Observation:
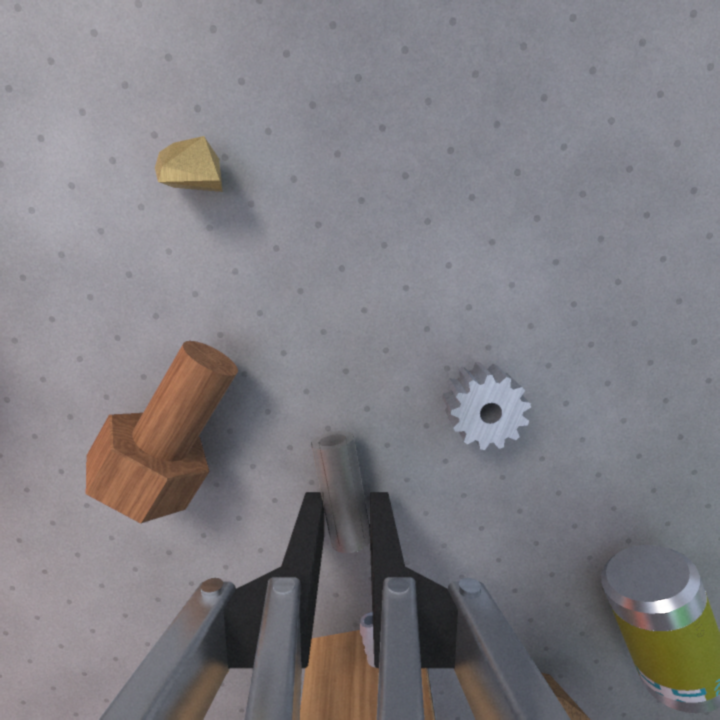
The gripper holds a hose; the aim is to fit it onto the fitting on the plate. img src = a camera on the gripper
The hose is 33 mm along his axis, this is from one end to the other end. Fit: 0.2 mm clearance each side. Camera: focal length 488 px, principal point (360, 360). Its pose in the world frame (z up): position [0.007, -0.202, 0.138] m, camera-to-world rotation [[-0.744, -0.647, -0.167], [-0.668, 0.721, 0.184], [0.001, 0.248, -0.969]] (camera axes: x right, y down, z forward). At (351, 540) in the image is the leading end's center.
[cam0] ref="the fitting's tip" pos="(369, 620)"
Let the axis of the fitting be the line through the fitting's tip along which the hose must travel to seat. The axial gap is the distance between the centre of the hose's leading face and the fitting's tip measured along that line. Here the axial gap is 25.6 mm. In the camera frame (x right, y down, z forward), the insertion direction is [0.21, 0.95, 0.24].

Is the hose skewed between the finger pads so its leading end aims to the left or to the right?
right
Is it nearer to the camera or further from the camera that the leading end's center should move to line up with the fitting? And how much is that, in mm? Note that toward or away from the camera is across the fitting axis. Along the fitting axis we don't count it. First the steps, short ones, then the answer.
Leading end at (351, 540), fitting at (369, 620)
Gap along the axis ≈ 25.6 mm
Pushed straight on, it lands at (368, 609)
Its miss has a component of 9.9 px further from the camera
Scale that way ≈ 2.36 px/mm
Offset = 9.9 / 2.36 = 4.2 mm
Answer: 4.2 mm nearer
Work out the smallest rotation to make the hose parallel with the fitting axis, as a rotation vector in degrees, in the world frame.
[0, 0, 3]
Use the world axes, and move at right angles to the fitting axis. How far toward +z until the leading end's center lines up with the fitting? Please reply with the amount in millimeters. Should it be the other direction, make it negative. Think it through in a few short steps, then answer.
Move to the right ≈ -0.5 mm, along [-0.58, -0.80, -0.16]
Move further from the camera ≈ -4.2 mm, along [0.10, 0.13, -0.99]
z: -0.5 × -0.16 + -4.2 × -0.99 = 4.2 mm
Answer: 4.2
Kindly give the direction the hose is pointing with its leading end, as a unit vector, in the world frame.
[-0.78, 0.63, 0.00]
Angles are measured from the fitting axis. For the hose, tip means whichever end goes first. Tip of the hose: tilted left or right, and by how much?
Left by 3°
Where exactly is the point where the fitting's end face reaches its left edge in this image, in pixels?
(360, 622)
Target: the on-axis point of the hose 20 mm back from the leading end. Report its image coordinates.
(340, 481)
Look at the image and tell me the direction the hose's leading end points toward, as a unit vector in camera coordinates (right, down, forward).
[0.16, 0.96, 0.24]
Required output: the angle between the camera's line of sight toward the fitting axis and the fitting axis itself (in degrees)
48
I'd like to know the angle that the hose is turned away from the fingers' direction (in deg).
89
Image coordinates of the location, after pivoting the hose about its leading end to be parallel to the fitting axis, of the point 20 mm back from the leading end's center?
(336, 482)
